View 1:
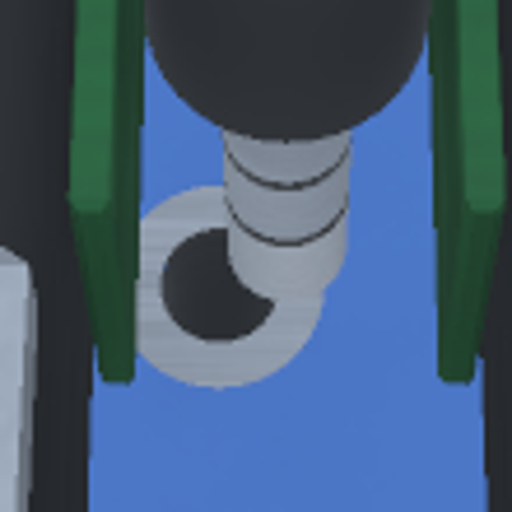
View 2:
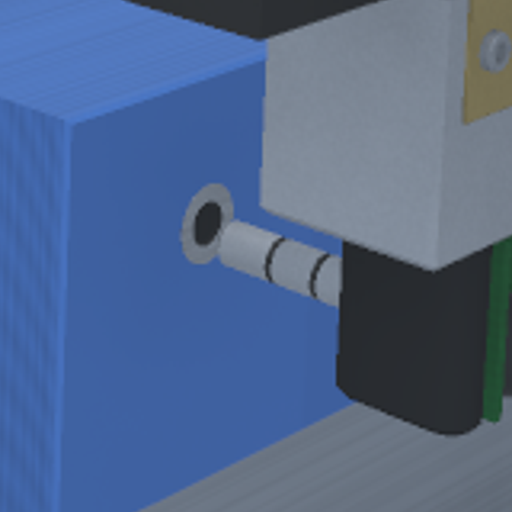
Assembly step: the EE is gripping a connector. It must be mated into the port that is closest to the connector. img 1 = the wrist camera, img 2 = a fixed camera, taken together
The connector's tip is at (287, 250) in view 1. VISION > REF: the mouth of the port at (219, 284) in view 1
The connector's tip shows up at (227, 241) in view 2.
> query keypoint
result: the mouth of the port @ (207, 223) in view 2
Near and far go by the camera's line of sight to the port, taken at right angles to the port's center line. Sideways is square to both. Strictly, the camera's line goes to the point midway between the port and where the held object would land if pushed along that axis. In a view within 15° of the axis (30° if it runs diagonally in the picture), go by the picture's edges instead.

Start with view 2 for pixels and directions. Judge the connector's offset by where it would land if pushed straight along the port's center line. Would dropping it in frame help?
No

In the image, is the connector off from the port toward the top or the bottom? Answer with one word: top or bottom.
bottom

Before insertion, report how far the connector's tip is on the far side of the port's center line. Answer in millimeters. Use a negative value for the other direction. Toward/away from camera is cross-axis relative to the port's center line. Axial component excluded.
-3.6

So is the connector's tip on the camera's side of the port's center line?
yes

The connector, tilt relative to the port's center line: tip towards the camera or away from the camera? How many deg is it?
0°
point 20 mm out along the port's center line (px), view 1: (211, 145)
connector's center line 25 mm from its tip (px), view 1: (287, 56)
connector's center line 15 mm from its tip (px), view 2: (314, 273)
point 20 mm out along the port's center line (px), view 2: (321, 265)
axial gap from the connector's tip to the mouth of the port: 6.5 mm
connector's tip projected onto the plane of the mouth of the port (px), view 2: (190, 227)
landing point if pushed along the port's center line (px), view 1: (287, 292)

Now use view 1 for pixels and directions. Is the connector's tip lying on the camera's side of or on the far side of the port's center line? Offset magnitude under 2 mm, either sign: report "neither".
neither

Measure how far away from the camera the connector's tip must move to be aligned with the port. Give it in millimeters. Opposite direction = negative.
0.6
